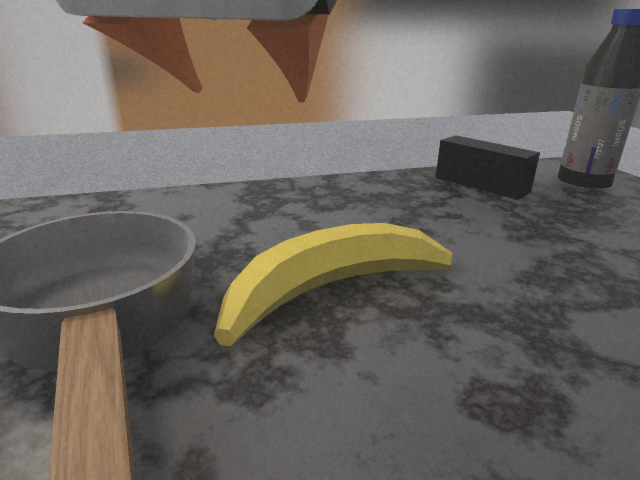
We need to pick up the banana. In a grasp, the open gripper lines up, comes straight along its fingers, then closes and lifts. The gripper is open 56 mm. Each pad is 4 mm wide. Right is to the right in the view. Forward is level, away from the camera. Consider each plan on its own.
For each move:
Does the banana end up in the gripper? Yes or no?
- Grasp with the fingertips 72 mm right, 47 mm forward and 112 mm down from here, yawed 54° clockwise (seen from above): Yes
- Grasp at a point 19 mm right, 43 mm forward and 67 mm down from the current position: No
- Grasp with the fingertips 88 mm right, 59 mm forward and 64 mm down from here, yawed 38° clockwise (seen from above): No
